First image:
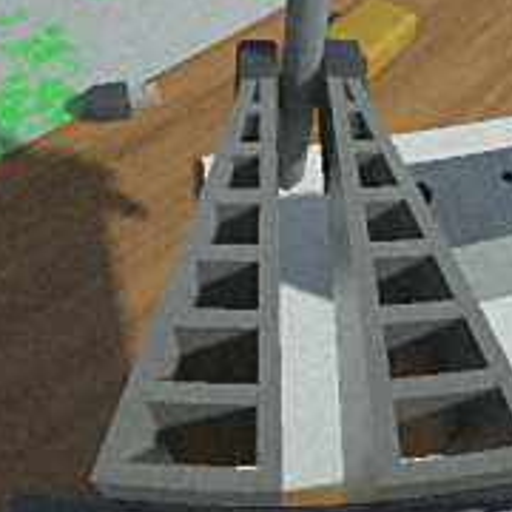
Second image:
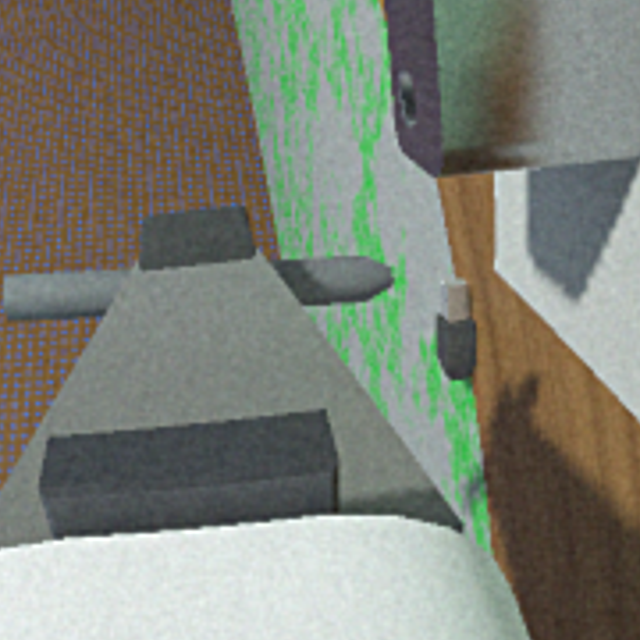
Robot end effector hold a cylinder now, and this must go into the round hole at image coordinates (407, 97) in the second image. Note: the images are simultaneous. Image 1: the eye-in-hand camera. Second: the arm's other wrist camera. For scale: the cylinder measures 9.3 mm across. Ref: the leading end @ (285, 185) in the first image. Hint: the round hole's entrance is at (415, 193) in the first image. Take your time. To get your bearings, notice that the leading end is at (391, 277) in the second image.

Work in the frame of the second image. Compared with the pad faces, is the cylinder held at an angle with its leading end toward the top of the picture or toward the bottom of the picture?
down

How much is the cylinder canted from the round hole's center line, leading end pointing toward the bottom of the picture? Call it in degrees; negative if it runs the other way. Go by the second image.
3

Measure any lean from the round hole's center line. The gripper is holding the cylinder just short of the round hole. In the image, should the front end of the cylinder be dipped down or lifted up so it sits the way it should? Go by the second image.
up

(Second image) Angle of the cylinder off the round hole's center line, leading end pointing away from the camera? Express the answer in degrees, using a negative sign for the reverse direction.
1

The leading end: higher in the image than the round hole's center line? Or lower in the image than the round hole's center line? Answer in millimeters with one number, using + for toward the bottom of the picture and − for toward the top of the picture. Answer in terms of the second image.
32.9

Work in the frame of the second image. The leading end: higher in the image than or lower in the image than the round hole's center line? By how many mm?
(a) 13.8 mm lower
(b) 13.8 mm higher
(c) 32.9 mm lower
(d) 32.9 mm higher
c

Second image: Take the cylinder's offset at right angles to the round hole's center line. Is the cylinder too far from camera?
Yes

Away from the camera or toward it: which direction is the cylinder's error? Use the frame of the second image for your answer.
Away from the camera.
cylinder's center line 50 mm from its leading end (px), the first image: (303, 45)
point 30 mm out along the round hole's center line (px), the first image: (433, 119)
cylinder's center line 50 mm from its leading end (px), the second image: (138, 292)
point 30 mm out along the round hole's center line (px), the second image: (240, 114)
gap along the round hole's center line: 3.1 mm
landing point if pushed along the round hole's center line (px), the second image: (406, 275)
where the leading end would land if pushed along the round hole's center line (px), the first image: (285, 192)

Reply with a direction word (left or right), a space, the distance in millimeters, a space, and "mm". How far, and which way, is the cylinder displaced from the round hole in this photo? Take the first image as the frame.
left 36.3 mm

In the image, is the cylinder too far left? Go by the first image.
Yes
